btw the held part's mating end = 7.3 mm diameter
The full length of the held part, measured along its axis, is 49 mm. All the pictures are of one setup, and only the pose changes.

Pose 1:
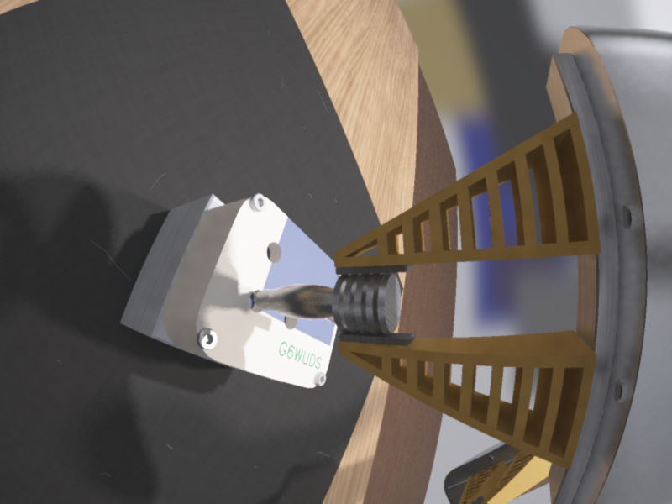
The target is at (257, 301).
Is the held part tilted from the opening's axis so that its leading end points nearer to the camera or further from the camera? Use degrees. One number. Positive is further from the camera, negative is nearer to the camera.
-4

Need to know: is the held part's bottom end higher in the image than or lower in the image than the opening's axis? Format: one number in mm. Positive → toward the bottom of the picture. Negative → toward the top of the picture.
-0.7

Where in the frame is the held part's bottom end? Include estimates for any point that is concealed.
(256, 299)

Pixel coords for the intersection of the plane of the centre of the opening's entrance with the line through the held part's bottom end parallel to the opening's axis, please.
(254, 299)

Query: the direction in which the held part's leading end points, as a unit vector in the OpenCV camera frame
[-0.89, 0.05, 0.46]

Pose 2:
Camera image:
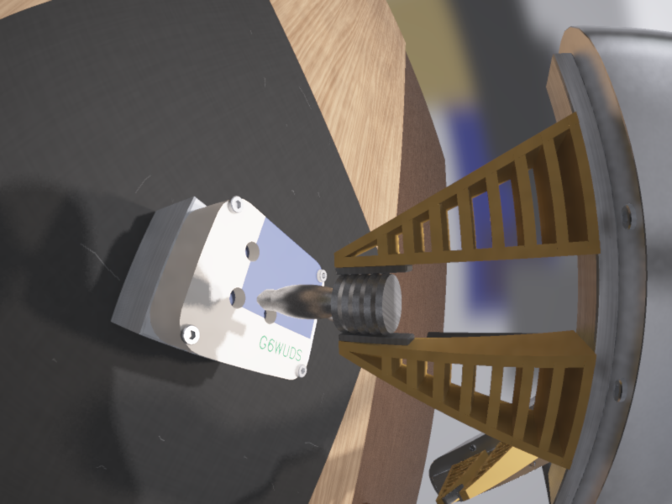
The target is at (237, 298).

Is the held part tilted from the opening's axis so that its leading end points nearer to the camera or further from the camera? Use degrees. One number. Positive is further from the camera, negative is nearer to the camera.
0

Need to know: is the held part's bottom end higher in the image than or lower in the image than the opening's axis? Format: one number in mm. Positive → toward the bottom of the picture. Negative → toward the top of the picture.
0.0

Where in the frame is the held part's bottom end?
(259, 299)

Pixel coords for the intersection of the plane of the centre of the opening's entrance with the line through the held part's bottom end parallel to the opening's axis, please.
(237, 298)

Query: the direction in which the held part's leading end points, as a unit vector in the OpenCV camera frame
[-0.87, 0.06, 0.50]

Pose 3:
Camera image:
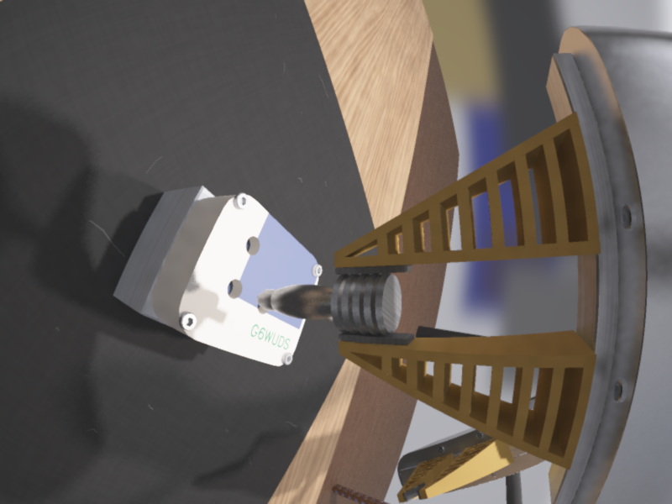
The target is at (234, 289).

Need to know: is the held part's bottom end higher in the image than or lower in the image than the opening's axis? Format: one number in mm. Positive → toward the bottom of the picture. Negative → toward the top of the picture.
1.6

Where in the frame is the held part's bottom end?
(259, 299)

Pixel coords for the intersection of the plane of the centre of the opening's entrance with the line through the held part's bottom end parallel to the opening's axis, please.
(226, 290)

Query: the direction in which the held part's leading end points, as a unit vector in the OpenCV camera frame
[-0.87, 0.06, 0.50]

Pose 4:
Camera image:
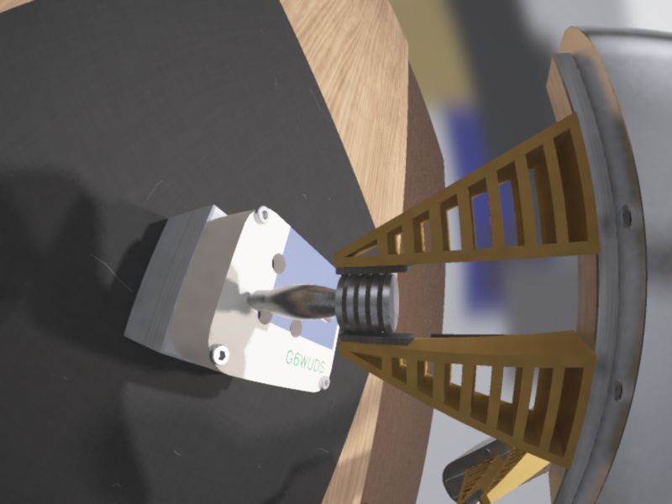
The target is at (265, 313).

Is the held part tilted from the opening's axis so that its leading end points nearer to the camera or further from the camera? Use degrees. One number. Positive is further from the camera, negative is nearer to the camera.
-8

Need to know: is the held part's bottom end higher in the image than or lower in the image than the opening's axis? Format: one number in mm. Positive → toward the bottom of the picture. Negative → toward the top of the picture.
-4.2

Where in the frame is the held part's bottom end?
(249, 300)

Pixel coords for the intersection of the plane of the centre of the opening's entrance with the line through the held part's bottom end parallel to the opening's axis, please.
(248, 299)

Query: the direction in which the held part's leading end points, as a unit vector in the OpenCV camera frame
[-0.93, 0.05, 0.36]

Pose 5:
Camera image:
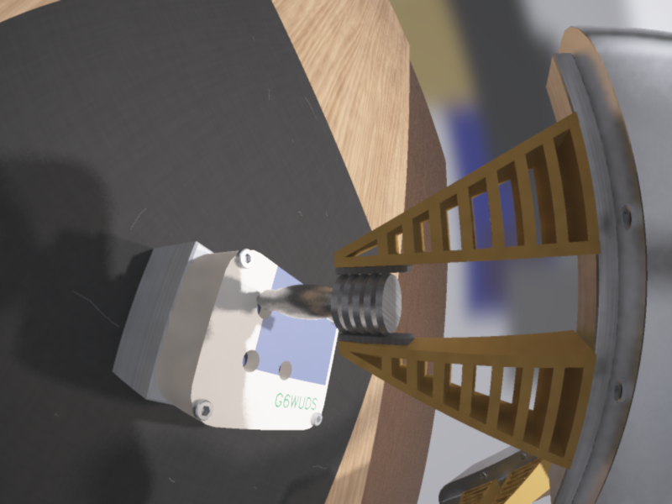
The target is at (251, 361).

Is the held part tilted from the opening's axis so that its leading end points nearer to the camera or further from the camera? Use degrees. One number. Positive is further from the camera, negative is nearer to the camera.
0

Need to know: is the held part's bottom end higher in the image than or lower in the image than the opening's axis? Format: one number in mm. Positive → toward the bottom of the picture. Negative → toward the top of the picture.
-22.1

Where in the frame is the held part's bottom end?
(259, 299)

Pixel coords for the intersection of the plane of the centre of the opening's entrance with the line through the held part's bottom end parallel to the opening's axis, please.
(259, 299)

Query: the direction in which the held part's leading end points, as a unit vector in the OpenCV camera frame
[-0.87, 0.06, 0.50]

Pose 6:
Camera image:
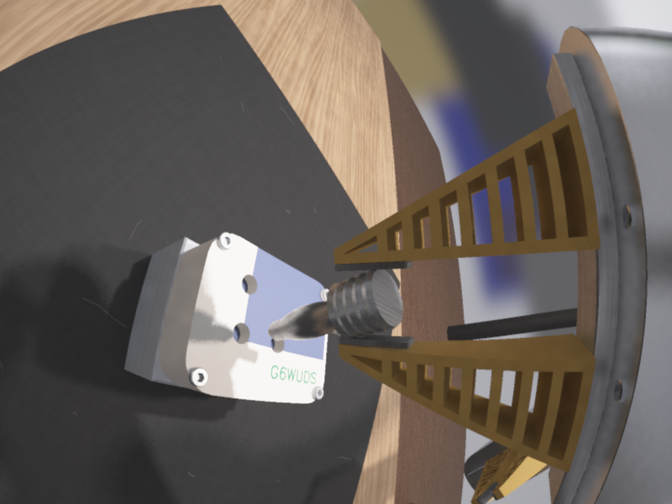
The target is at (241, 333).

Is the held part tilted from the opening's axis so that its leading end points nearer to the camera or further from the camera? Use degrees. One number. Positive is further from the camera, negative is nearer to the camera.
4

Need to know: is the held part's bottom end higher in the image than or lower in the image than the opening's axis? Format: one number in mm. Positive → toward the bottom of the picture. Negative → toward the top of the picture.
0.1

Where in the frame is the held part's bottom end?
(271, 332)

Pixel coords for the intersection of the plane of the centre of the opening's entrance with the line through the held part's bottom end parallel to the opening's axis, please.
(249, 333)

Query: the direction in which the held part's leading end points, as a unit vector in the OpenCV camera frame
[-0.77, 0.35, 0.54]
